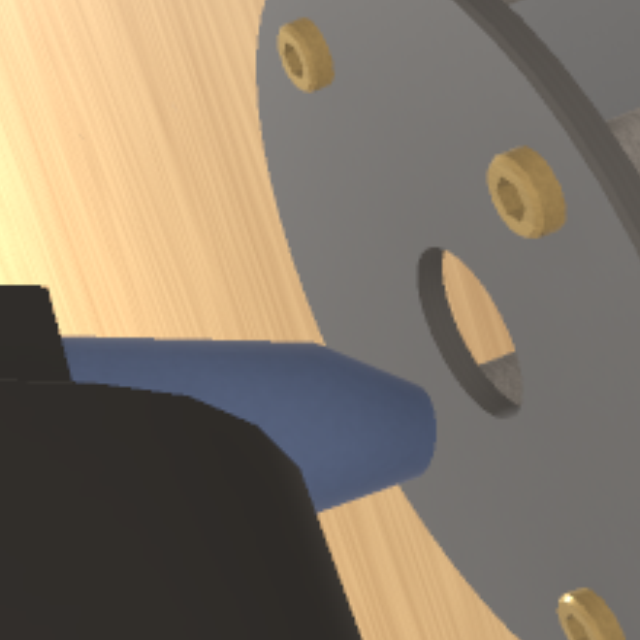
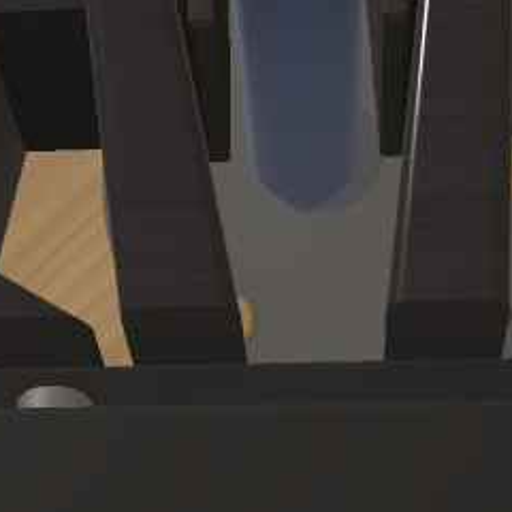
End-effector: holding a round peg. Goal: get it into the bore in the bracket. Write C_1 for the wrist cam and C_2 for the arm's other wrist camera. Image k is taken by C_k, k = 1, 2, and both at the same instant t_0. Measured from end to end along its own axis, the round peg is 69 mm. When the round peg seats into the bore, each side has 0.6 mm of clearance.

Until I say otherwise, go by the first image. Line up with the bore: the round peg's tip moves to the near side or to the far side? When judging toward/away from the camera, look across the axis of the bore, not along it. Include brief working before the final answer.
The first image: leading end at [411, 431], bore at [467, 333]
The second image: leading end at [306, 185], bore at [330, 155]
Let g be the gap along the axis, d the offset away from the first image's camera, and s the offset downward in the first image
s ≈ 5.4 mm
In the first image it looks 6.4 mm out along the axis: 0.94 g + 0.34 d - 0.01 s = 6.4
In the second image it looks 0.1 mm out along the axis: 0.44 g + 0.88 d - 0.19 s = 0.1
Solving: g = 7.8 mm, d = -2.6 mm
Answer: far side
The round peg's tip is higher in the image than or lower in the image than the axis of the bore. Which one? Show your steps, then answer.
Leading end at [411, 431], bore at [467, 333]
Gap along the axis ≈ 7.8 mm
Pushed straight in, it lands at [512, 392]
Its miss has a component of 71.9 px toward the bottom of the picture
Scale that way ≈ 13.22 px/mm
Offset = 71.9 / 13.22 = 5.4 mm
Answer: lower
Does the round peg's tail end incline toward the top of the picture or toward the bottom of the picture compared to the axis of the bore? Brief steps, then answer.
Leading end at [411, 431]
10 mm back along its center line: [281, 427]
If it were straight, that would be at [285, 479]
The difference has a component of 49.8 px toward the top of the picture
At about 13.24 px/mm, that's 49.8 / 13.24 = 3.8 mm
Its tail end leans asin(3.8 / 10) = 22° that way, so its leading end points toward the bottom of the picture
Answer: up
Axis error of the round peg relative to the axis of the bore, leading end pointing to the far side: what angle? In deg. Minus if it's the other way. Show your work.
If it were straight, the round peg would be seen about 73° from end-on
It's seen about 63° from end-on
Its tail end leans 73 - 63 = 10° to the near side, so its leading end points to the far side
Answer: 10
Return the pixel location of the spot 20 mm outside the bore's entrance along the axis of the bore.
[221, 428]
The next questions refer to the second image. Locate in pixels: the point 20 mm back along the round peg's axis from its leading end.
[302, 95]
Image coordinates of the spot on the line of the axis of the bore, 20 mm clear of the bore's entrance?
[270, 108]
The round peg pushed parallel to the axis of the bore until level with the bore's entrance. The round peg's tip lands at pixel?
[329, 201]
